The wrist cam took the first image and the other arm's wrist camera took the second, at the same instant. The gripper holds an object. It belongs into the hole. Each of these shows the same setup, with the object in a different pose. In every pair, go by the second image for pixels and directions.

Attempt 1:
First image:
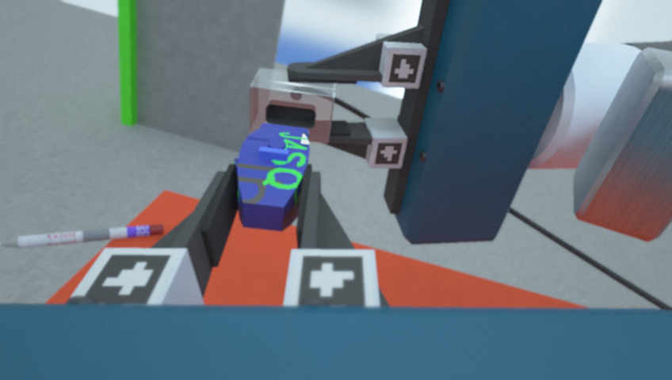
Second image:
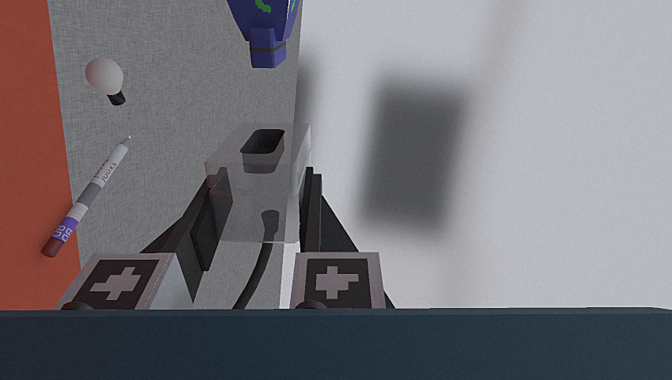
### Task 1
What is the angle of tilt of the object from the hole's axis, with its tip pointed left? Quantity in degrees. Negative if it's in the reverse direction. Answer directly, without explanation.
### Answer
0.0
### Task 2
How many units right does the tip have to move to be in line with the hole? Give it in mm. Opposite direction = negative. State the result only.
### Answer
-3
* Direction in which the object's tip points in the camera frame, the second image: [0.00, 0.90, 0.44]

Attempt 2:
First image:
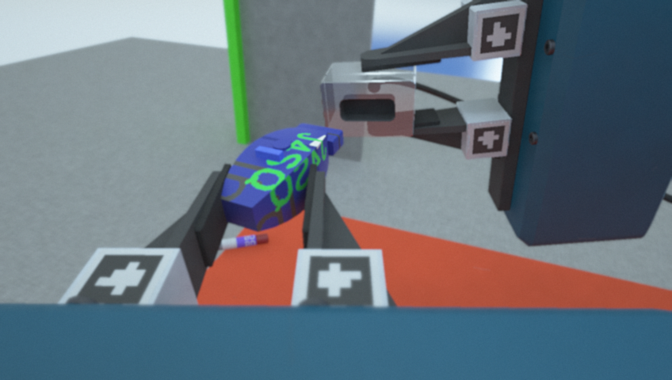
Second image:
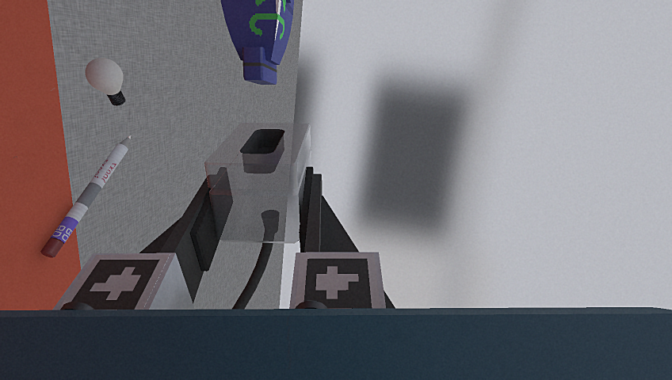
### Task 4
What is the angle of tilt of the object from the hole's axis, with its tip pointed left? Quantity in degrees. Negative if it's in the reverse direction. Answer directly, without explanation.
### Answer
3.4
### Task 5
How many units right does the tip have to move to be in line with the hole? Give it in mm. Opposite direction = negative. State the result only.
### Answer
-1
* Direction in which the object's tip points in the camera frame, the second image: [-0.01, 0.98, 0.19]

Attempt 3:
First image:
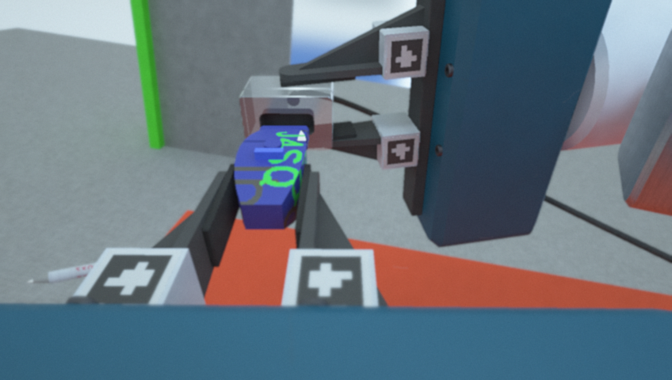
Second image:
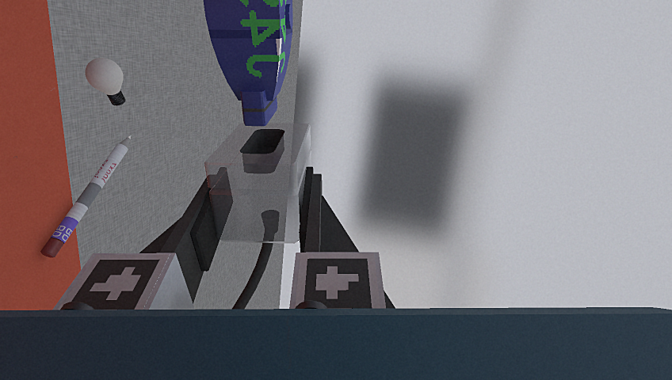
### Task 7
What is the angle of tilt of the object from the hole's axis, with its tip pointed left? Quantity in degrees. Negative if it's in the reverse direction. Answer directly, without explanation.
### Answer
0.0
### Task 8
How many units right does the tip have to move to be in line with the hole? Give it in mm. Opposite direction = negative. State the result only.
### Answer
0
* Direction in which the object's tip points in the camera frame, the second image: [0.00, 0.90, 0.44]

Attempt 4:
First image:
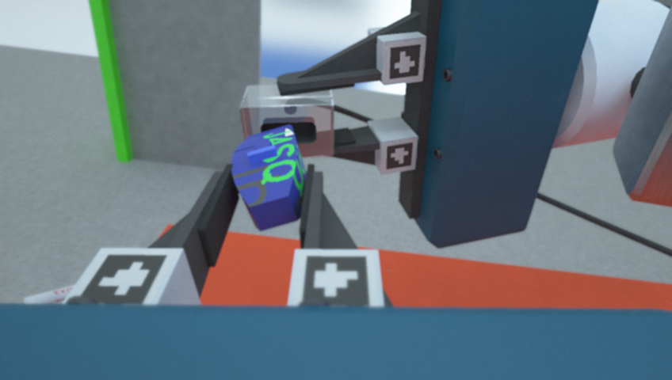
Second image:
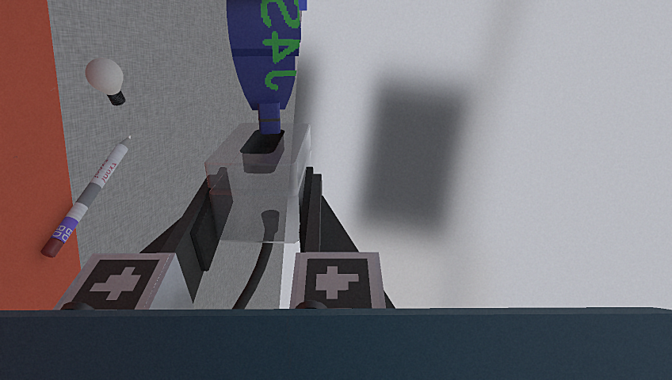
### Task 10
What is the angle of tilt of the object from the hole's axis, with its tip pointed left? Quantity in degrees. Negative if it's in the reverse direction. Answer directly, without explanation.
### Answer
1.0
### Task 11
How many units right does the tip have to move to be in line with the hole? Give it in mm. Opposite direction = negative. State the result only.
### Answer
-2
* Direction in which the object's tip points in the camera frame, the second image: [-0.04, 0.85, 0.52]
